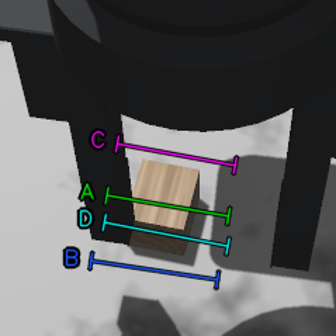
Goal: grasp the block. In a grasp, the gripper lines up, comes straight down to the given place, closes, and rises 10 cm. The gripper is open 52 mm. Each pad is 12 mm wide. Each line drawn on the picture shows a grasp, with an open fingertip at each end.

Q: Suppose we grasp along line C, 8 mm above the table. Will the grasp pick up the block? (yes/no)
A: no
